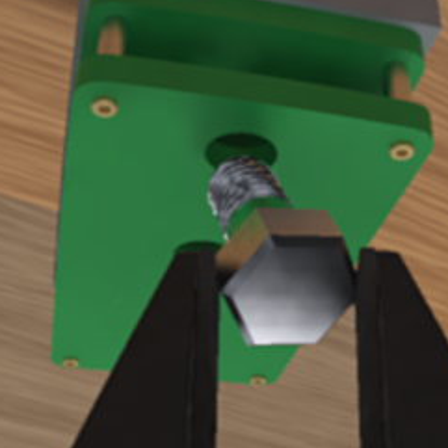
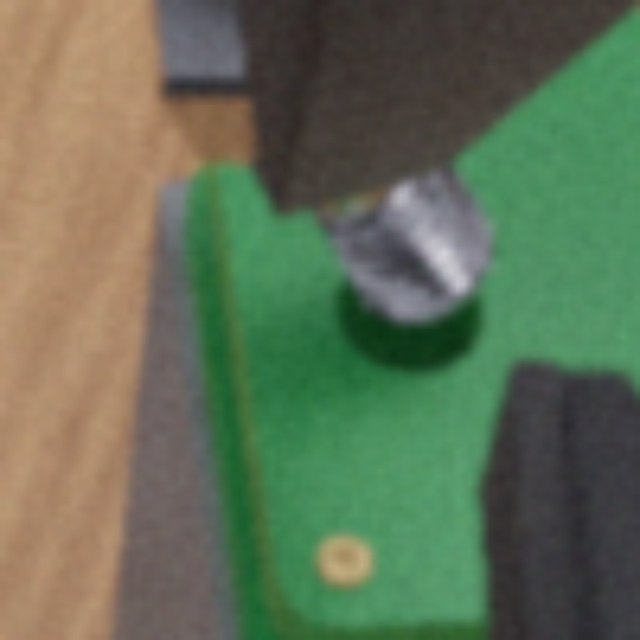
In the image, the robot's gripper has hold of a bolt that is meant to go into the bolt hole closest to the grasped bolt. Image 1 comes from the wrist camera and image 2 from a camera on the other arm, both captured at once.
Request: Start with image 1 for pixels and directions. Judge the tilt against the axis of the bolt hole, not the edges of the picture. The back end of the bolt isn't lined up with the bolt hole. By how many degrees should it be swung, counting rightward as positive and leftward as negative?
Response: -14°

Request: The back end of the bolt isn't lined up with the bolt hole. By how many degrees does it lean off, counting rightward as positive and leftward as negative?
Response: +14°

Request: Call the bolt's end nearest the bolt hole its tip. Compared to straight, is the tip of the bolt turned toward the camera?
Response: No

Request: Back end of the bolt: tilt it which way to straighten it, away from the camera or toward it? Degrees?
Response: Away from the camera, 28°

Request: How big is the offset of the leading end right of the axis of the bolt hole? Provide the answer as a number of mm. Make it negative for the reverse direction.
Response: +0.1
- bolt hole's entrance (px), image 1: (241, 154)
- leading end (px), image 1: (240, 185)
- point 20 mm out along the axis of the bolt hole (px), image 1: (238, 254)
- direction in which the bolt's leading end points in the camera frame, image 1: [-0.27, -0.62, 0.74]
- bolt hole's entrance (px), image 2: (410, 311)
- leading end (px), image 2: (431, 267)
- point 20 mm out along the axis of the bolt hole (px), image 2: (447, 162)
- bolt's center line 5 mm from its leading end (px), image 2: (408, 230)
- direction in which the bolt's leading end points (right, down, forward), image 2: [0.47, 0.48, 0.74]
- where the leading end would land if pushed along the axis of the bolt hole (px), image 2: (420, 308)
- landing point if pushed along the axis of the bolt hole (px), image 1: (241, 157)

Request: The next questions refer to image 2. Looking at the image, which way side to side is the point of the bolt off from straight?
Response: Right

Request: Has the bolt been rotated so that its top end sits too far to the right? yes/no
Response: no
